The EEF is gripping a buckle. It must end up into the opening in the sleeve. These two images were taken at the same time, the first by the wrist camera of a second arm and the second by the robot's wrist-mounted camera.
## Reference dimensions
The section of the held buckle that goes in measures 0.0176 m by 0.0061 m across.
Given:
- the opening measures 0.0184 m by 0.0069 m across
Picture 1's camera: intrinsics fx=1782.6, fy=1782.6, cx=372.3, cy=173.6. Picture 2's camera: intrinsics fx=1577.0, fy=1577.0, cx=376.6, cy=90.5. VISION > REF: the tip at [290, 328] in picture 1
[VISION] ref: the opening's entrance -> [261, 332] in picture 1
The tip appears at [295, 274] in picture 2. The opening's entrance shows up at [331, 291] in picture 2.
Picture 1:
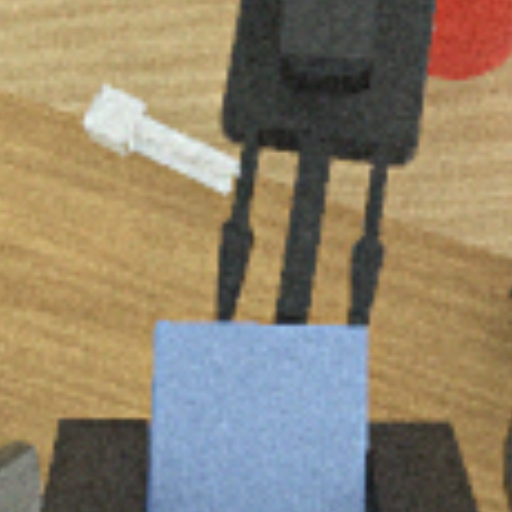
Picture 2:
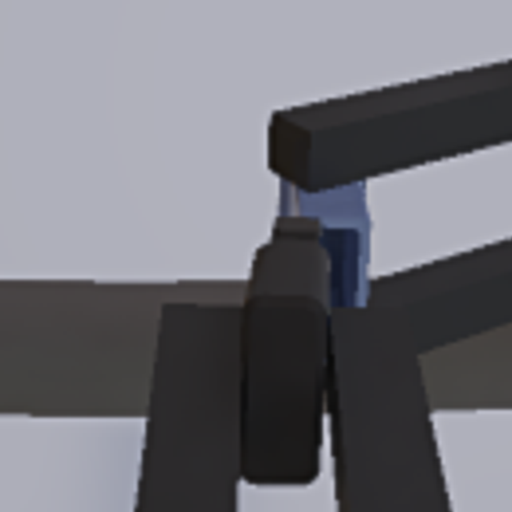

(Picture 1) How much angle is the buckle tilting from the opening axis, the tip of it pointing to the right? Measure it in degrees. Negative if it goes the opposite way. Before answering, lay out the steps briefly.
Tip at [290, 328]
20 mm back along its center line: [316, 151]
If it were straight, that would be at [295, 144]
The difference has a component of 21.7 px to the right
At about 9.25 px/mm, that's 21.7 / 9.25 = 2.3 mm
Its rear end leans asin(2.3 / 20) = 7° that way, so its tip points to the left
So: -7
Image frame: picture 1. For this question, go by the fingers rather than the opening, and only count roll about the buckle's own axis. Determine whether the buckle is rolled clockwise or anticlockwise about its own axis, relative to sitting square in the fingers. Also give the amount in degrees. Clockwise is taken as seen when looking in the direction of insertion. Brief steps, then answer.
Across its tip, its midline runs from [215, 317] to [364, 338]
Square in the fingers, that would run from [215, 317] to [364, 338]
So it's rolled about 0°
So: 0°
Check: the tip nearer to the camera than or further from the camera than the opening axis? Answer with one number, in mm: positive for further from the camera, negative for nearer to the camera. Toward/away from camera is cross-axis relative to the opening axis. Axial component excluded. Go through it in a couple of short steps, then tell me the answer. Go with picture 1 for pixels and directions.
Picture 1: tip at [290, 328], opening at [261, 332]
Picture 2: tip at [295, 274], opening at [331, 291]
Let g be the gap along the axis, d the offset away from picture 1's camera, and s the offset to the right in picture 1
s ≈ 2.9 mm
In picture 1 it looks 0.5 mm out along the axis: 0.99 g - 0.16 d = 0.5
In picture 2 it looks -4.4 mm across the axis (right is positive): -0.98 d + 0.2 s = -4.4
Solving: g = 1.3 mm, d = 5.1 mm
So: +5.1
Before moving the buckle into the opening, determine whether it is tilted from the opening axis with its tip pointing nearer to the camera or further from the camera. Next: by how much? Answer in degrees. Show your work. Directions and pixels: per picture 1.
Tip at [290, 328]
20 mm back along its center line: [316, 151]
If it were straight, that would be at [295, 144]
The difference has a component of 4.4 px further from the camera
At about 2.46 px/mm, that's 4.4 / 2.46 = 1.8 mm
Its rear end leans asin(1.8 / 20) = 5° that way, so its tip points nearer to the camera
So: Nearer, 5°
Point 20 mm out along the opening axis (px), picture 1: [267, 142]
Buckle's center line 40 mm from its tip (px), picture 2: [282, 387]
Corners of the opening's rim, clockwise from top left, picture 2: [308, 227], [360, 227], [353, 353], [303, 352]
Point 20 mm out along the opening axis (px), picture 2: [343, 360]
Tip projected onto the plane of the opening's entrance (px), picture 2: [294, 270]
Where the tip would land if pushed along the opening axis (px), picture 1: [289, 340]
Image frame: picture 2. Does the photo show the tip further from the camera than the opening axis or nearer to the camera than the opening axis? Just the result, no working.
Nearer
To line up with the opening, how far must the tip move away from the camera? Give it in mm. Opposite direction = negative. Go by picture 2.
+3.7
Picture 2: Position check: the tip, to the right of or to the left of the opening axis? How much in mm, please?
Left, 4.5 mm
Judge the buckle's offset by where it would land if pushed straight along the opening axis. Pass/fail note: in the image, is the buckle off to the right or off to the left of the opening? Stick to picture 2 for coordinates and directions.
Off to the left
